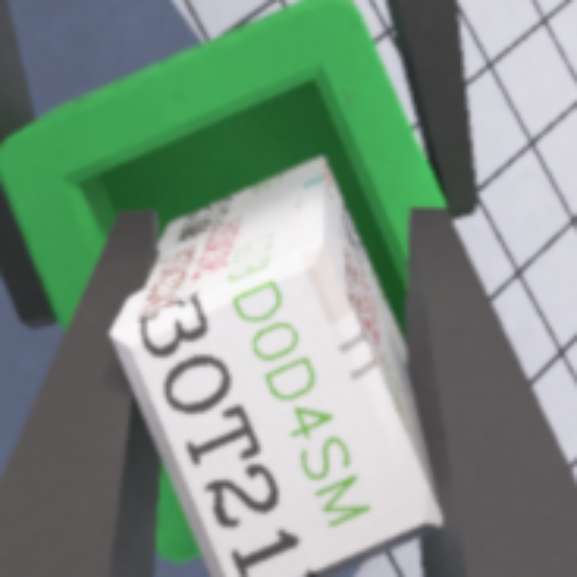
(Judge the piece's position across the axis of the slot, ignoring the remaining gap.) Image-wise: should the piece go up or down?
Up

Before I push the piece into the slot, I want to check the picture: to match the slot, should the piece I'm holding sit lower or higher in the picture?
higher

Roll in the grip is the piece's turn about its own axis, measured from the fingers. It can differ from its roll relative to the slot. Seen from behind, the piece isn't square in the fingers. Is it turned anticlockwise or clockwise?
anticlockwise

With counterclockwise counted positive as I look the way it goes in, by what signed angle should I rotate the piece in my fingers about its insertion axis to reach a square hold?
-23°

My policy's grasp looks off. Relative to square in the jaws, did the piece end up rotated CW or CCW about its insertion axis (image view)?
CCW

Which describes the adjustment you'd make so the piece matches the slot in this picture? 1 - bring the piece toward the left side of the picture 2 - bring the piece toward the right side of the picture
1
